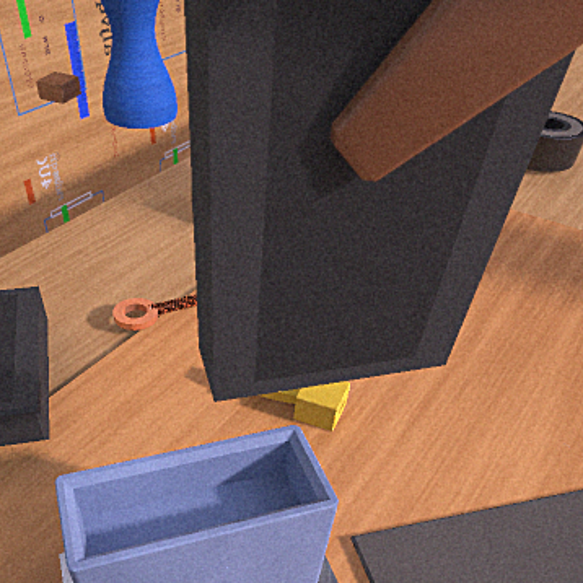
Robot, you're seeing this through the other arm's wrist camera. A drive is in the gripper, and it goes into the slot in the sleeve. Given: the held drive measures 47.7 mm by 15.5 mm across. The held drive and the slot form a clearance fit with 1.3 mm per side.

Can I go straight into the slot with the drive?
Not yet. Tilt the drive's rear end 3° farther from the camera, pivoting on its bottom. Twist it 4° counterclockwise, as seen from its rear end. Shift the drive 24 mm left and 19 mm closer to the camera. Then slide it straight in.

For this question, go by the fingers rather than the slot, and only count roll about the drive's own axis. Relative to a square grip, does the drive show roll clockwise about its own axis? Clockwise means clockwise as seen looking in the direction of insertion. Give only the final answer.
No

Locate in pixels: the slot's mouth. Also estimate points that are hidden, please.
(194, 489)

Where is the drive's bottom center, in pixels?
(320, 361)

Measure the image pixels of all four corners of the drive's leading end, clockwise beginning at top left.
(205, 356), (410, 325), (435, 366), (219, 401)

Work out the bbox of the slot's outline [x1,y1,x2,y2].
[71, 435, 320, 553]

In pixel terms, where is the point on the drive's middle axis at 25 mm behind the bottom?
(339, 252)

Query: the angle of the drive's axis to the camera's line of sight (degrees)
48

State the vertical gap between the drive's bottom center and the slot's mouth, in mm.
21

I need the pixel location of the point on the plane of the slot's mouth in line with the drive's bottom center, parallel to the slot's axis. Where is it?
(308, 431)

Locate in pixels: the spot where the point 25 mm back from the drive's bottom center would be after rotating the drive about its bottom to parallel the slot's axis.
(338, 248)

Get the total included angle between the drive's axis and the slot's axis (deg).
3
